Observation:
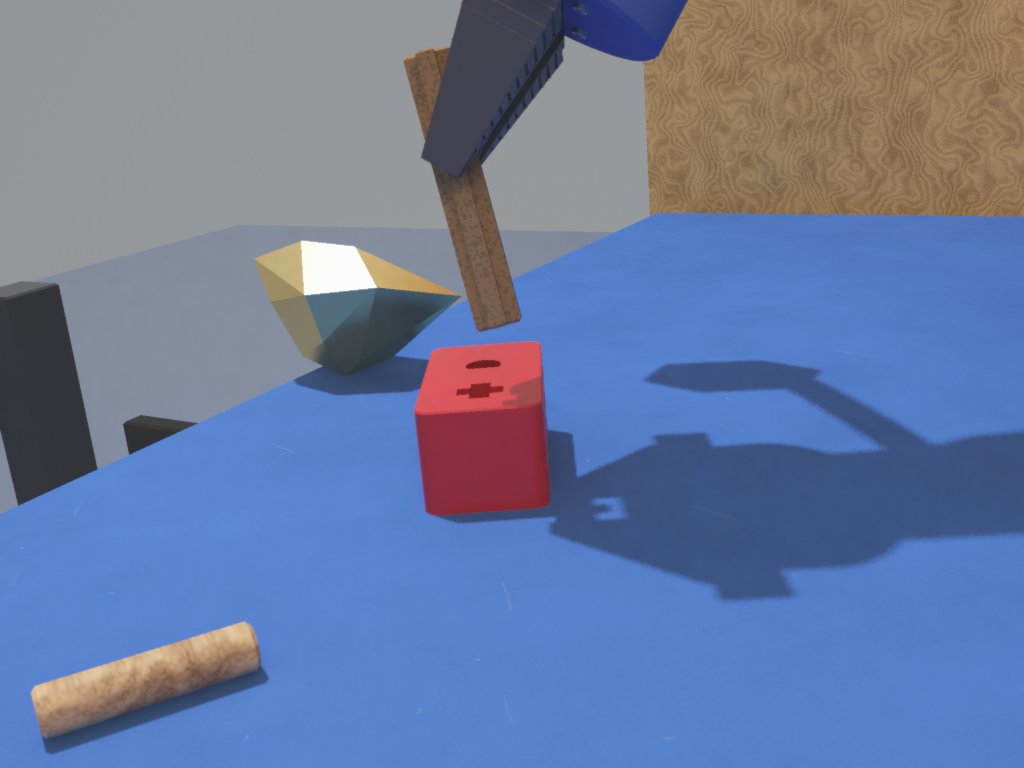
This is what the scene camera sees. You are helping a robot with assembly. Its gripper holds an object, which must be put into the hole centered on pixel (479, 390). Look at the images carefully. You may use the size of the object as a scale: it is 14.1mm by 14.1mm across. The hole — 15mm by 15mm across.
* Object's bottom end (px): (500, 326)
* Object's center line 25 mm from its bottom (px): (478, 246)
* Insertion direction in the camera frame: [0.08, 0.95, 0.31]
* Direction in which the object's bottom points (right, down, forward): [0.26, 0.96, 0.09]
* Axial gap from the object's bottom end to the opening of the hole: 23.1 mm
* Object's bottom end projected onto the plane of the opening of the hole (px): (506, 398)
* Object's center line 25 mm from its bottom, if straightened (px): (492, 245)
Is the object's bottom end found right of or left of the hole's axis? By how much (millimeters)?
8.0 mm right
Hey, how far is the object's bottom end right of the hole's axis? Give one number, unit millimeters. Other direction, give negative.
8.0
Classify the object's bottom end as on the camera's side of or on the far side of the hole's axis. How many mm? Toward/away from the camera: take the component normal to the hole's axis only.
10.2 mm to the camera's side
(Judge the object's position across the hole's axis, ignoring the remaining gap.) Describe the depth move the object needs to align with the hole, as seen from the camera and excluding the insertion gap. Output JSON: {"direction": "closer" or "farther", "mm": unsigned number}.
{"direction": "farther", "mm": 10.2}
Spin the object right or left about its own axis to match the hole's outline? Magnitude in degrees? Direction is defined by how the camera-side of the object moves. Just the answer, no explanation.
0.0°
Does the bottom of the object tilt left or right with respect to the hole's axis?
Right
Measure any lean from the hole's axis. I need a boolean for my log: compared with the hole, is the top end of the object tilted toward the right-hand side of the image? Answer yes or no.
no
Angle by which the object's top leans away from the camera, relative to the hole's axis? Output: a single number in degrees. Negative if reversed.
12.6
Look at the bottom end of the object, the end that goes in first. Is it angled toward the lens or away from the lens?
toward
